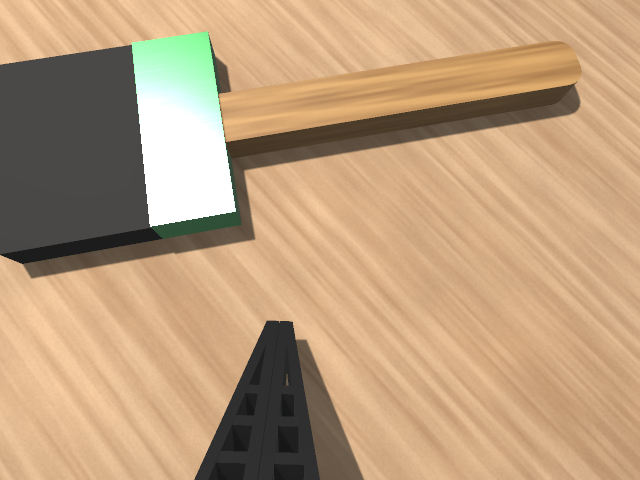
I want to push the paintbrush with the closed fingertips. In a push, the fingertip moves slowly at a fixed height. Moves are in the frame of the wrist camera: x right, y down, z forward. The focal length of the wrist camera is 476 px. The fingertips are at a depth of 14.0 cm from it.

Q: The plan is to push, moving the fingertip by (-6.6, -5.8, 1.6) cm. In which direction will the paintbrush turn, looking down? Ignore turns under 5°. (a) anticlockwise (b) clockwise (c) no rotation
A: b

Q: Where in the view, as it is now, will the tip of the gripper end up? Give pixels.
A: (85, 146)

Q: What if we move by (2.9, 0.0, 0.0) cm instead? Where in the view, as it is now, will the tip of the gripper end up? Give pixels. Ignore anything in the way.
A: (379, 332)
